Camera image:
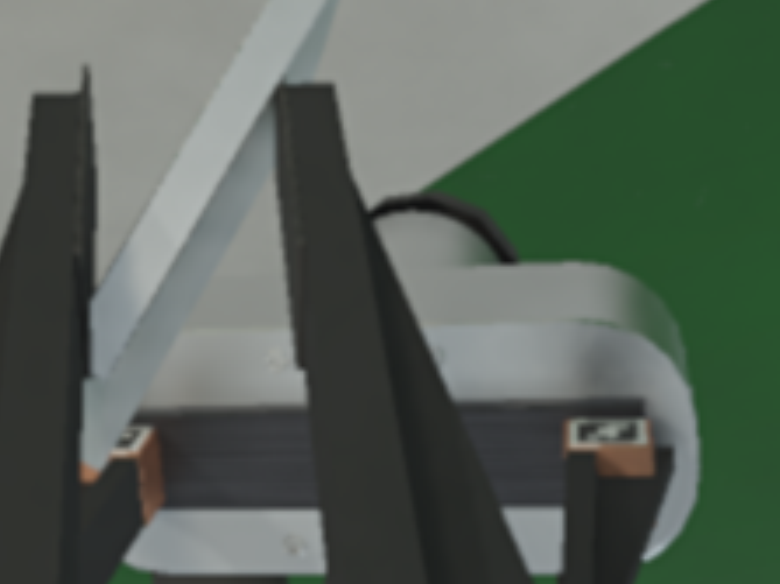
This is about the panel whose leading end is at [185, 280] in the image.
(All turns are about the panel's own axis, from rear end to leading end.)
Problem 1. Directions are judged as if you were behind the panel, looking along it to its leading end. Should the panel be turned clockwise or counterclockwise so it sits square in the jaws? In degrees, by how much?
30.9 degrees counterclockwise
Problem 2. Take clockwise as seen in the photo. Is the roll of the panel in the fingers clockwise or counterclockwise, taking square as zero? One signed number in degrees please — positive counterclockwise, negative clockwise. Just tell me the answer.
-30.9
